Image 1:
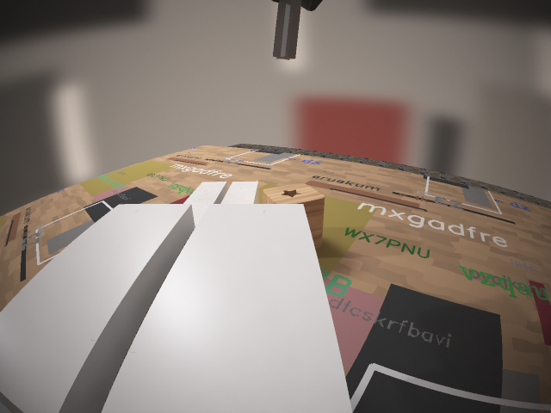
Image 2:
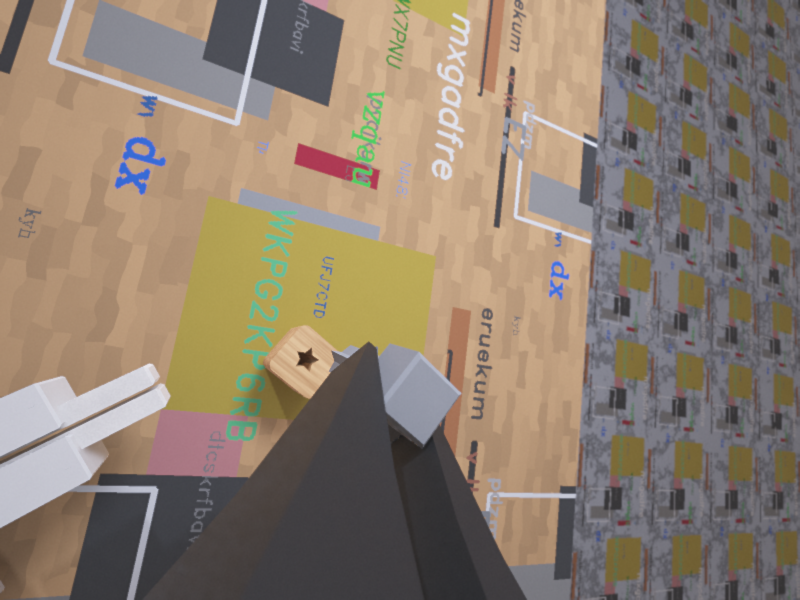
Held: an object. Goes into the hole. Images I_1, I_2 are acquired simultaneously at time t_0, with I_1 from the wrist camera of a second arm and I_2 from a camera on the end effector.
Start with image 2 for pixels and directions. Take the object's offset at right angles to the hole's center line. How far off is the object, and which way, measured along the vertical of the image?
1.7 mm toward the top

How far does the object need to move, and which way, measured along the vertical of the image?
1.7 mm toward the bottom

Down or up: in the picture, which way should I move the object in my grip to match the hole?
down

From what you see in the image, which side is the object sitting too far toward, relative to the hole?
The left

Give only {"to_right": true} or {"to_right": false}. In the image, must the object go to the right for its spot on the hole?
{"to_right": true}

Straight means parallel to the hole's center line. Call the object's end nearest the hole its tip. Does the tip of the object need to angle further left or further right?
Further right

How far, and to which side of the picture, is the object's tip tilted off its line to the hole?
2° to the left

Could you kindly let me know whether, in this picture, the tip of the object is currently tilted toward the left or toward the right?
The tip is tilted toward the left.

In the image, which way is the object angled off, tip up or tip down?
Tip up

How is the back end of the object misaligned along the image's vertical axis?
Tilted down
